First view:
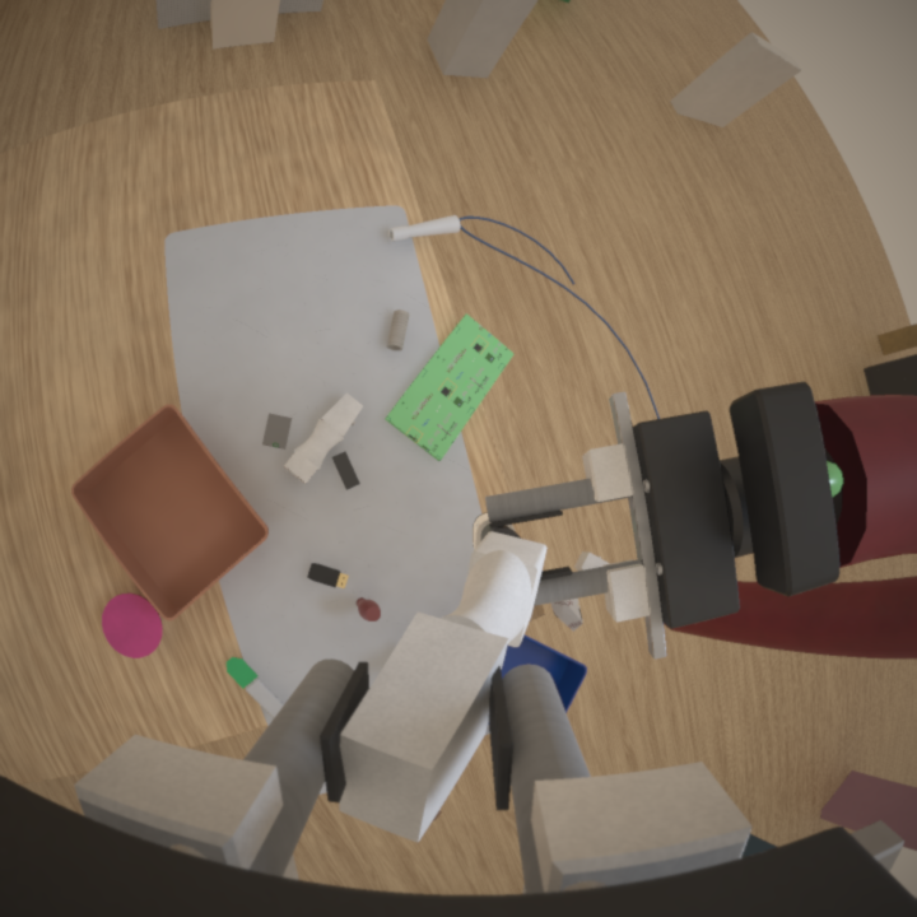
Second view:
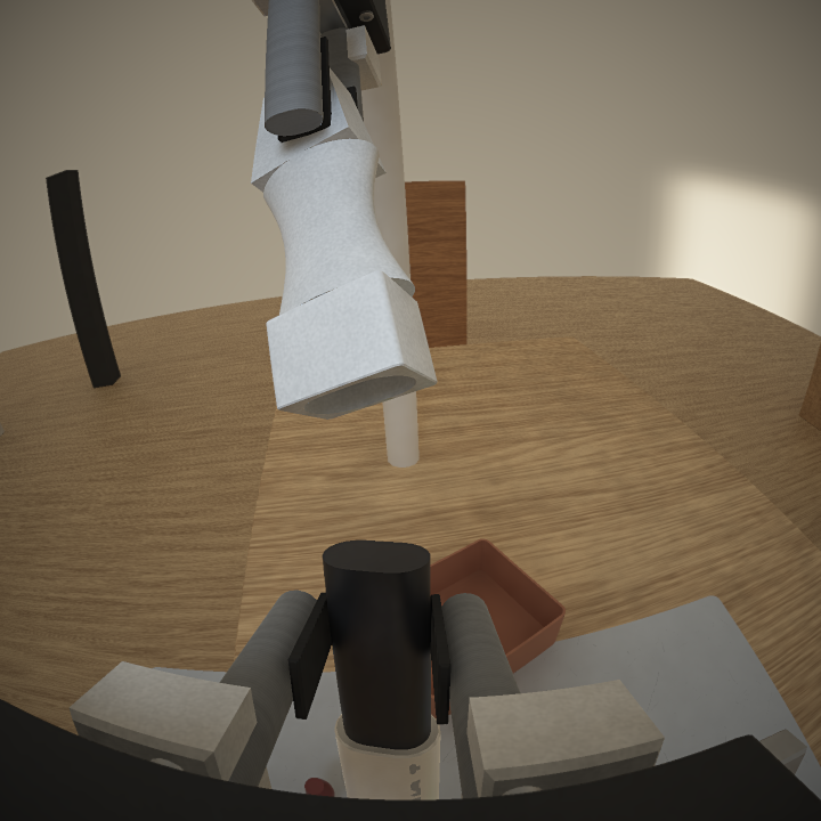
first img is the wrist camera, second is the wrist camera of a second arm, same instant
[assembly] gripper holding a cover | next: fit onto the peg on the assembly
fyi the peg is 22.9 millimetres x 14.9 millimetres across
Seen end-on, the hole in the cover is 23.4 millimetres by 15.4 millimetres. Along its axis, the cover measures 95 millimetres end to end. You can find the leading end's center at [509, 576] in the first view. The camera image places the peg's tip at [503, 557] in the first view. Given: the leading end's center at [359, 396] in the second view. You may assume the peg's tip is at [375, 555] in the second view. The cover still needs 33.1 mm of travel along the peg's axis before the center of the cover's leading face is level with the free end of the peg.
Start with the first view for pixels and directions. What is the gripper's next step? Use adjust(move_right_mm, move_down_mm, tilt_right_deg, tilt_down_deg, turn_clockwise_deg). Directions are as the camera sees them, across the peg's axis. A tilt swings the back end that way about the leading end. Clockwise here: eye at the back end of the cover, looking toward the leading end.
adjust(0.7, -2.2, 17, -14, -11)

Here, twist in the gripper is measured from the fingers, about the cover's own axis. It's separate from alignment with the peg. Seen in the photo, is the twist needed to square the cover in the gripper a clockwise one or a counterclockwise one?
It's a counterclockwise twist.

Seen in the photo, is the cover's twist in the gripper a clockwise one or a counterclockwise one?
It's a clockwise twist.

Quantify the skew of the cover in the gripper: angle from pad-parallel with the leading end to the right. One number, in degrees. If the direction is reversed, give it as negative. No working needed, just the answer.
17
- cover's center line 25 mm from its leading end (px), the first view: [490, 611]
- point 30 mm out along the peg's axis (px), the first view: [511, 568]
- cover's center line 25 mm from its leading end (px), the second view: [338, 285]
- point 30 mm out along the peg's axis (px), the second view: [369, 412]
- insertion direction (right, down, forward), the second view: [0.02, 0.99, 0.12]
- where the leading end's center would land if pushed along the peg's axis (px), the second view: [366, 553]
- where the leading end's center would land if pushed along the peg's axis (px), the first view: [502, 563]

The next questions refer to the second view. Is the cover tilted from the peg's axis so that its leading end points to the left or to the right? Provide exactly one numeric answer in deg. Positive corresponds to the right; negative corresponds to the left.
9
